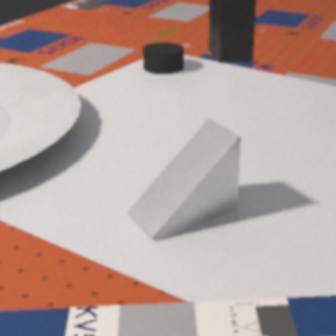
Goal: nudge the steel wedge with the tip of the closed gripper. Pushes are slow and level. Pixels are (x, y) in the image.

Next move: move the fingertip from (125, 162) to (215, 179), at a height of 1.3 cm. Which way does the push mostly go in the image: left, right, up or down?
right

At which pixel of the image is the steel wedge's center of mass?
(195, 184)

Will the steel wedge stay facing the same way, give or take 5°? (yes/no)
no
